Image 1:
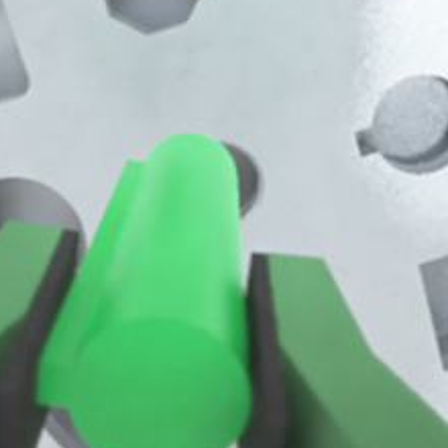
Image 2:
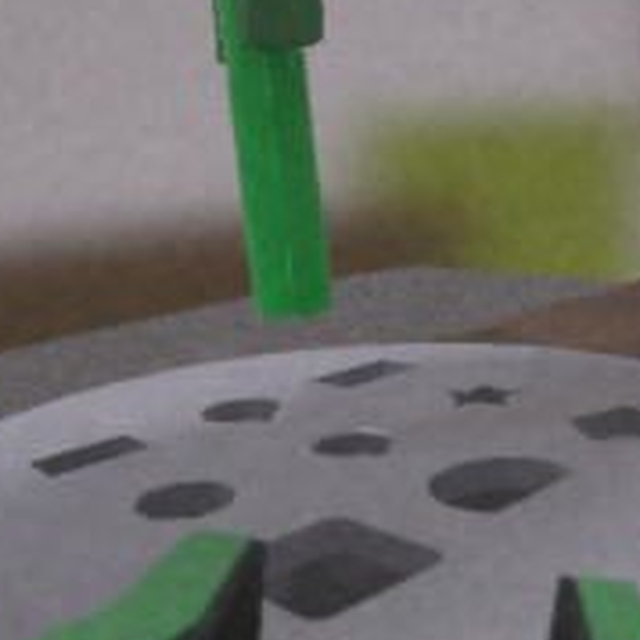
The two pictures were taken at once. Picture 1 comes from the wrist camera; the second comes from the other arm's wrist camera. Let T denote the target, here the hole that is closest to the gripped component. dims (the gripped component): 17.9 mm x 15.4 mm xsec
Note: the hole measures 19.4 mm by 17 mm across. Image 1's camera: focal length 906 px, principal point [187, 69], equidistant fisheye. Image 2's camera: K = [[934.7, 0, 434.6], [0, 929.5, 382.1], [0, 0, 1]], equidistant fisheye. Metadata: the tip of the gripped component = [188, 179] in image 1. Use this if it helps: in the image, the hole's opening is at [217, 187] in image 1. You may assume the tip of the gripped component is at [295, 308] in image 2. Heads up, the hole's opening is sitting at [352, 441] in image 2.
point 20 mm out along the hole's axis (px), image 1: [216, 222]
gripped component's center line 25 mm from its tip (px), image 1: [182, 226]
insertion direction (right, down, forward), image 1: [0.03, -0.19, 0.98]
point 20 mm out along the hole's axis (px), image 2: [344, 351]
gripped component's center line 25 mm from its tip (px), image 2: [279, 183]
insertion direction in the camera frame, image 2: [0.06, 0.96, 0.26]
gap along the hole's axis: 31.3 mm
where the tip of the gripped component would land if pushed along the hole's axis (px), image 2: [310, 458]
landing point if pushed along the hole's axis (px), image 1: [193, 129]
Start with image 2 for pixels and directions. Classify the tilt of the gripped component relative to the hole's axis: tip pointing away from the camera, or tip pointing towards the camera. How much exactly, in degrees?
1.3 degrees away
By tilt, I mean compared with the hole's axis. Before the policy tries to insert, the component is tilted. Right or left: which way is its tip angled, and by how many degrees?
Right, 2.6 degrees
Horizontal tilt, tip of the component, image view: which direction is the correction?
Left
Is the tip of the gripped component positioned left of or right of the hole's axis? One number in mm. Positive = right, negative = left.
-9.2
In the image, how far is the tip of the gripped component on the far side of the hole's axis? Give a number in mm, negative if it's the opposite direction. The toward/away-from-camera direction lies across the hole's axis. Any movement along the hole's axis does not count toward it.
-8.5
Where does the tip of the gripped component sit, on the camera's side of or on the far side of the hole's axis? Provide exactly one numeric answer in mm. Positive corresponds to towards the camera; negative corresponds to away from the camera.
+8.5
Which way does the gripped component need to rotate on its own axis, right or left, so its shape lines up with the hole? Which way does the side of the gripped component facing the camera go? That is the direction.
right
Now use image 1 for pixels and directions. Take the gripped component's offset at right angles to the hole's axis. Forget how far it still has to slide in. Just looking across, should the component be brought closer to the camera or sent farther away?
farther away
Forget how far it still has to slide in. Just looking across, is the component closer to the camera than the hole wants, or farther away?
closer
